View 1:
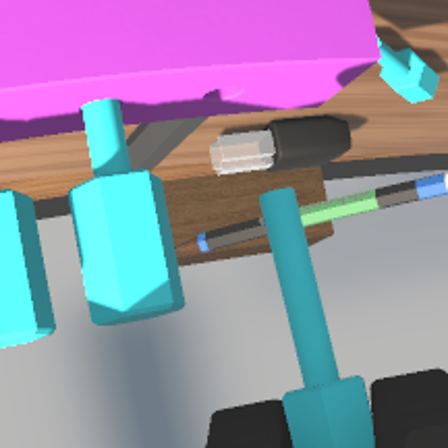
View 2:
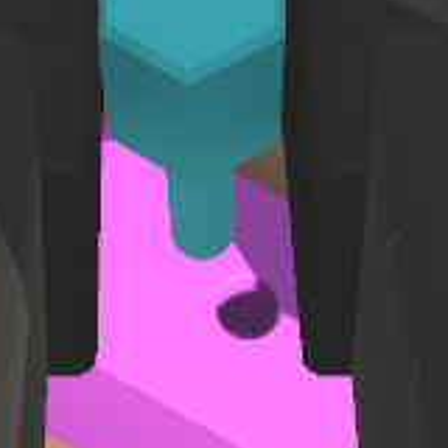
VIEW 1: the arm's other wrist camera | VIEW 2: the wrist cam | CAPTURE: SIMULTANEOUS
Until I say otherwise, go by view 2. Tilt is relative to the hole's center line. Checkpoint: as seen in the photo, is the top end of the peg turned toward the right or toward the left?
left
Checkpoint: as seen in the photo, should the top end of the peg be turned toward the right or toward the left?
right
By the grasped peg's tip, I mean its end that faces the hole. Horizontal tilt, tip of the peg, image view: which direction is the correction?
Left
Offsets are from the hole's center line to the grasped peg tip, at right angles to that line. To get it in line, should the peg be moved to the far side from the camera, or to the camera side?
To the camera side, 0.9 mm.
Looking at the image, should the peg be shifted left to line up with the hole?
No
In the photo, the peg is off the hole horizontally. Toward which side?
The left side
